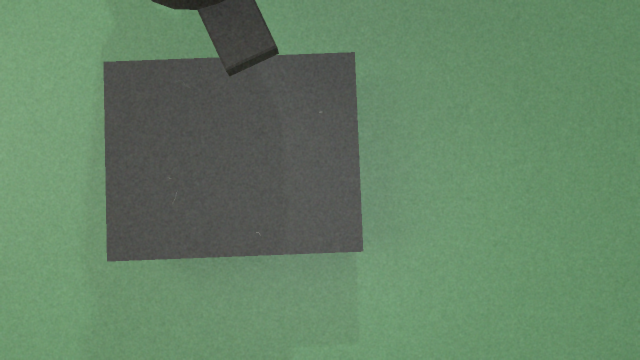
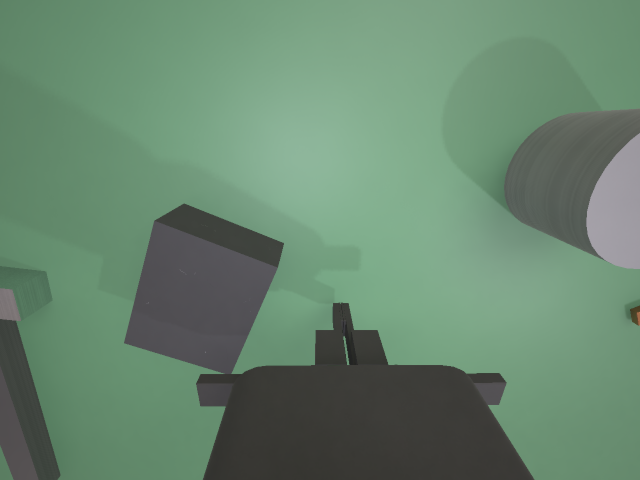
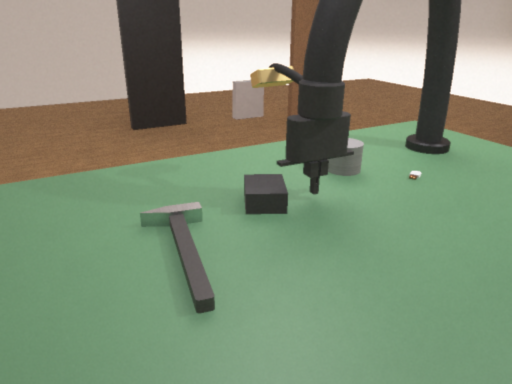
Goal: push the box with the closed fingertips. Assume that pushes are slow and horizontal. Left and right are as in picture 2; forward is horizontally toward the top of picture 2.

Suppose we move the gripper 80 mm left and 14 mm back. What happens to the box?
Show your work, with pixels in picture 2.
The push goes from (340, 309) to (215, 329).
In picture 2, it goes mostly left.
The center of mass is at (207, 290). Projected to the push's height, it's at (212, 284).
The push's line passes below the center of mass.
Pushing left, below the center of mass, turns it clockwise.
Answer: It slides, and turns clockwise by about 35° (seen from above).
